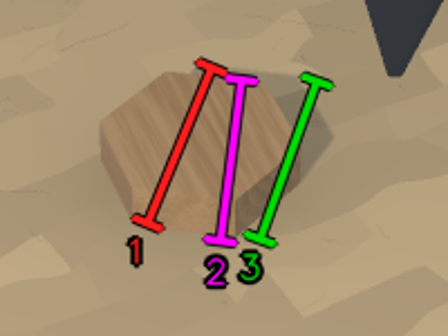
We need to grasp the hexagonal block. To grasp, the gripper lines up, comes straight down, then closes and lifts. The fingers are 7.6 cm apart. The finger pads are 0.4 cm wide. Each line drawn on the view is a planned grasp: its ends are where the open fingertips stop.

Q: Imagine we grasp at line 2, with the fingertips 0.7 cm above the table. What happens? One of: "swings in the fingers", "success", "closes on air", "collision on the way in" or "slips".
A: success
